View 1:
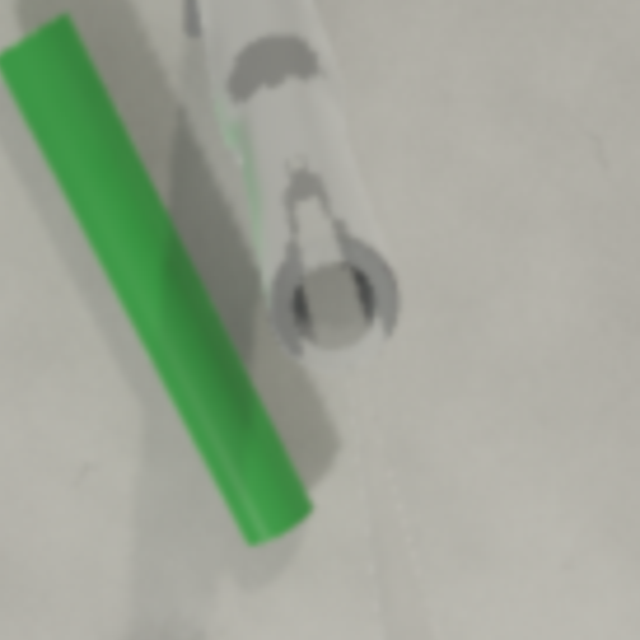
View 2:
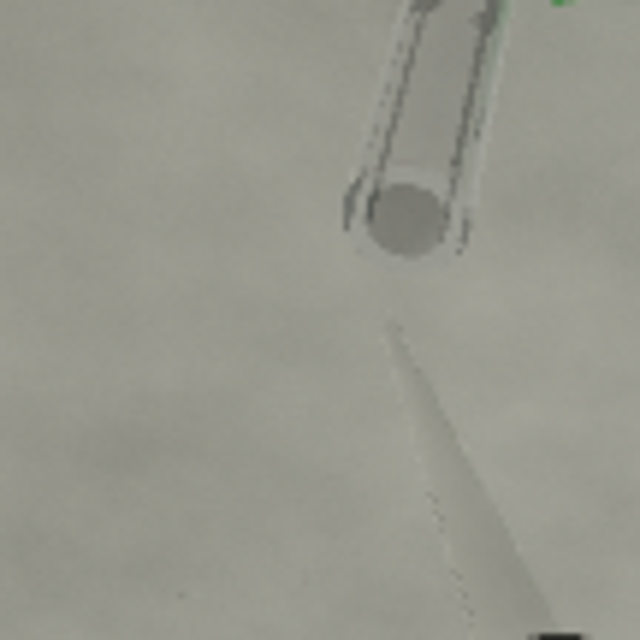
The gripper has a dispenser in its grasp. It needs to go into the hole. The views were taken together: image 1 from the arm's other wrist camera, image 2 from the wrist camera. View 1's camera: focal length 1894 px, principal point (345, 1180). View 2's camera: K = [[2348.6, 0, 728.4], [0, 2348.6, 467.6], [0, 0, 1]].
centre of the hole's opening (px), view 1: (334, 307)
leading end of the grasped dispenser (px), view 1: (356, 382)
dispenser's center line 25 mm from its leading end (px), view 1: (404, 612)
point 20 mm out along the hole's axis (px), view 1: (357, 393)
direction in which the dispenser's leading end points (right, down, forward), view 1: [-0.13, -0.86, 0.49]
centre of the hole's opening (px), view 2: (406, 220)
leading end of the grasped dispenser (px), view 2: (384, 317)
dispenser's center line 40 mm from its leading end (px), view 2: (502, 602)
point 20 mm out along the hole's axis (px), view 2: (377, 337)
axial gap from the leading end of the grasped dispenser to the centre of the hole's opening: 17 mm
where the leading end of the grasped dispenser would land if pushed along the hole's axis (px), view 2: (408, 218)
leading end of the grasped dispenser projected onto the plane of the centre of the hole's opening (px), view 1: (337, 308)

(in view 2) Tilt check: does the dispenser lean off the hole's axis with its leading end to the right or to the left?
left

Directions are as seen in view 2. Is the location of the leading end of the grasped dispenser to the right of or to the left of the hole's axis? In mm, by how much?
0 mm

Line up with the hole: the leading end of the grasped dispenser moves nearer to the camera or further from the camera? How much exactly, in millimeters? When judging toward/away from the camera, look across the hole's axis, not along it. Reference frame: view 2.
0 mm
